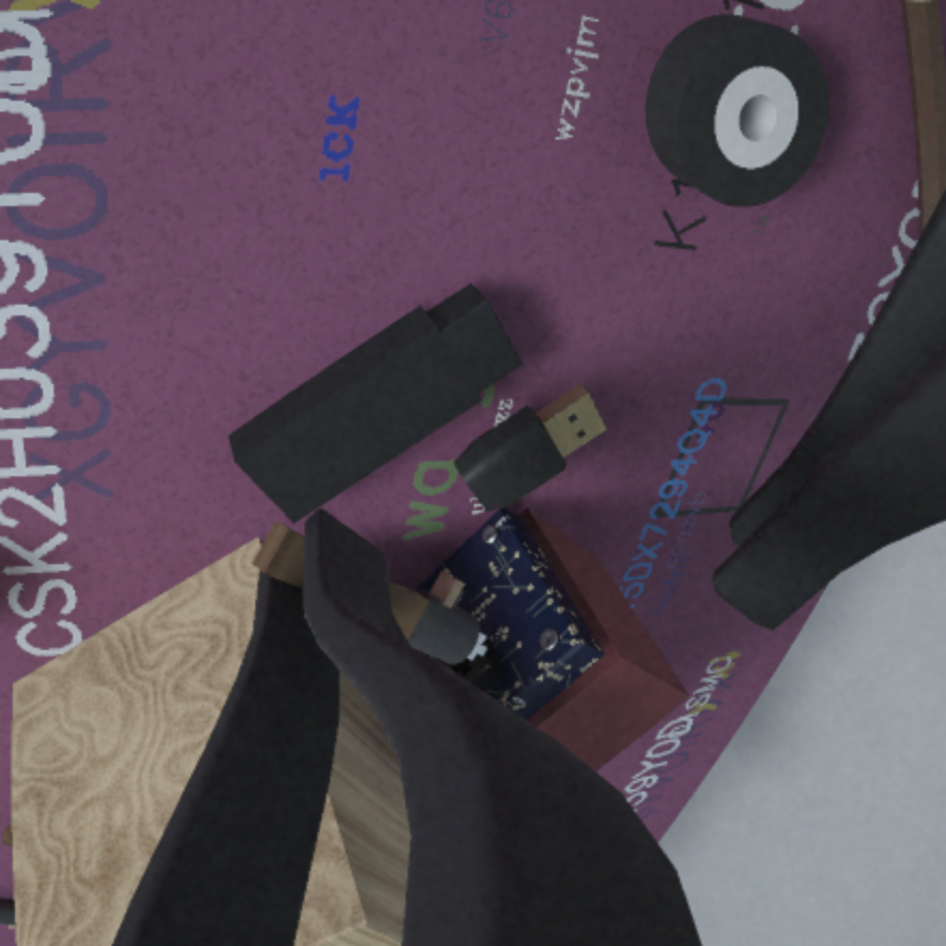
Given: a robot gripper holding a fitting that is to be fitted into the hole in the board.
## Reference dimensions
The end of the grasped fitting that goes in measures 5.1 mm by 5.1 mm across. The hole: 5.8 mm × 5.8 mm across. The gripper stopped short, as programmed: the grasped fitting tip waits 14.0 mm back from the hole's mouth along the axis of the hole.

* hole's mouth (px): x=462, y=662
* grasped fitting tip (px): x=476, y=646
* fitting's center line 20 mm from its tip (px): x=402, y=610
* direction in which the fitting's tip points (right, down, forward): [0.69, 0.40, 0.60]
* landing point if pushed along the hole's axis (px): x=521, y=667
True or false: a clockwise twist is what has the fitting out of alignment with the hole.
False
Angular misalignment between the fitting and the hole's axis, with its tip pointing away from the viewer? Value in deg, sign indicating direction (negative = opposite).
0
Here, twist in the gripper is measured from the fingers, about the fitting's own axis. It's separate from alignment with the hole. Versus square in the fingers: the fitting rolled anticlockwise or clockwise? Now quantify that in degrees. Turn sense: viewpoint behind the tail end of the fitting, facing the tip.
Can't tell exactly from this view: probably between 10 degrees anticlockwise and 39 degrees anticlockwise. I'd look again from closer, or from another side.
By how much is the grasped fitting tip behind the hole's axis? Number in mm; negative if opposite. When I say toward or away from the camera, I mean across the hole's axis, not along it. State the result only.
-15
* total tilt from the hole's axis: 1 degree
